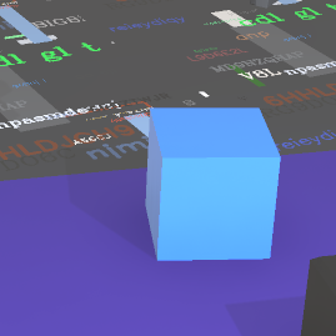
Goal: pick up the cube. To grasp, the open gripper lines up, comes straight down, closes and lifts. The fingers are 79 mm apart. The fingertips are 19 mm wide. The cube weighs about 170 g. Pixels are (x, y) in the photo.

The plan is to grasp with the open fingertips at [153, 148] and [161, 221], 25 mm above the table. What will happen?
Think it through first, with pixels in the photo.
Way in: clear.
The fingers overlap it by 32 mm from their tips.
Width at the pads: 56 mm
Once gripped, the pads press on it head-on.
Weight: about 170 g
Center of mass: [209, 182], 26 mm horizontally from the middle of where it's gripped
The pads can hold that.
Answer: It's held firmly, and lifts cleanly.
